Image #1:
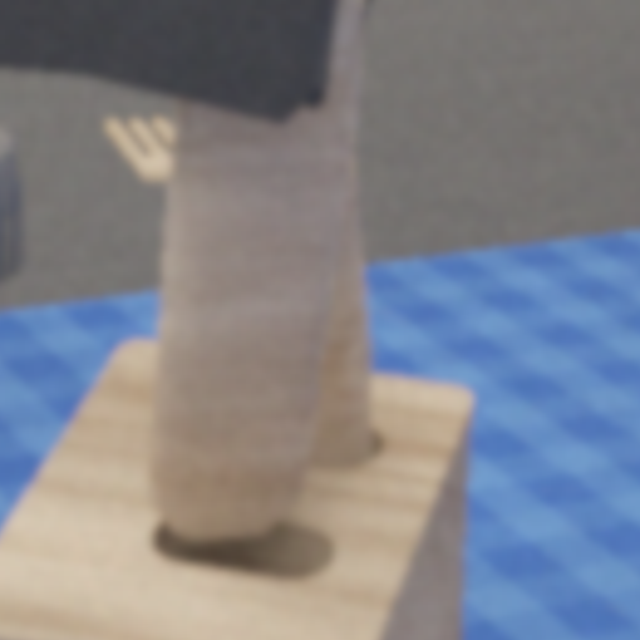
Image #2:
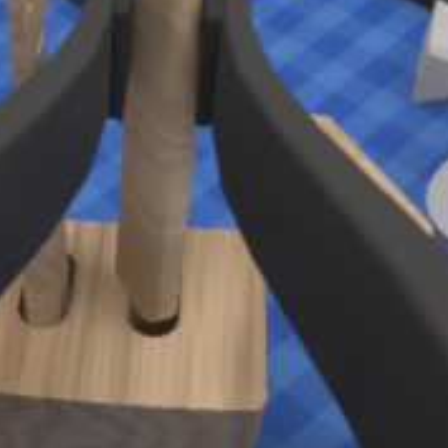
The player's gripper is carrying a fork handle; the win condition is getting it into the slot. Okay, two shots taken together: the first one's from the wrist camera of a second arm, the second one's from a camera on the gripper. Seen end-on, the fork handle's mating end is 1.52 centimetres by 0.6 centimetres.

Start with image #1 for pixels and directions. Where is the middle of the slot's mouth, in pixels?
(242, 545)
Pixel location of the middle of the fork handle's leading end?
(223, 524)
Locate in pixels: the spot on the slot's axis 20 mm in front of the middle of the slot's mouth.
(236, 363)
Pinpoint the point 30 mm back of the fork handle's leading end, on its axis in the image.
(251, 255)
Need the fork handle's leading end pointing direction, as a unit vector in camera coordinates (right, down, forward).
[-0.13, 0.72, 0.68]
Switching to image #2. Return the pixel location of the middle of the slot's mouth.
(155, 294)
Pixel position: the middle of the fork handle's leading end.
(144, 303)
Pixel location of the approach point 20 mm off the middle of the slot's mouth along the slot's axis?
(159, 223)
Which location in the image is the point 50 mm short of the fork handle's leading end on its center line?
(163, 68)
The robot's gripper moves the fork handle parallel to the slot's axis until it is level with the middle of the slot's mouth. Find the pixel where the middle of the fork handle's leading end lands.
(144, 305)
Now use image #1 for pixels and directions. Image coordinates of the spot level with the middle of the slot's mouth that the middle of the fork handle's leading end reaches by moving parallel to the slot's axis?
(223, 530)
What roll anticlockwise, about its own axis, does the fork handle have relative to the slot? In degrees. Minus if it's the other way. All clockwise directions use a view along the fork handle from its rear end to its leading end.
32
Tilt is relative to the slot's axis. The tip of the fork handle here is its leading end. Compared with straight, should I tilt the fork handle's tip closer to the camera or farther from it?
Closer to the camera.
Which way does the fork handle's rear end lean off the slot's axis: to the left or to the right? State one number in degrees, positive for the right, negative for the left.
6
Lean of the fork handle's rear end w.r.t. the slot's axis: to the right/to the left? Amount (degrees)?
Right, 6°
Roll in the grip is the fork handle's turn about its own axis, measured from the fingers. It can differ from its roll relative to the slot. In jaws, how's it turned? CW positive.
-32°
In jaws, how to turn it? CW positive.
+32°
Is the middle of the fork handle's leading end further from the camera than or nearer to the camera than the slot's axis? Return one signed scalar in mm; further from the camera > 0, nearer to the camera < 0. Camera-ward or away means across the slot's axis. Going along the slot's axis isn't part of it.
2.4
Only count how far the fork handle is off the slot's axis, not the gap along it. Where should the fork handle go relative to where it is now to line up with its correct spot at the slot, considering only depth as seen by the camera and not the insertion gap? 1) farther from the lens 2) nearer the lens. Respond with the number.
2
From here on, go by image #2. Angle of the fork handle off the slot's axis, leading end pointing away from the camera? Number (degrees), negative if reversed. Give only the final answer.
-7
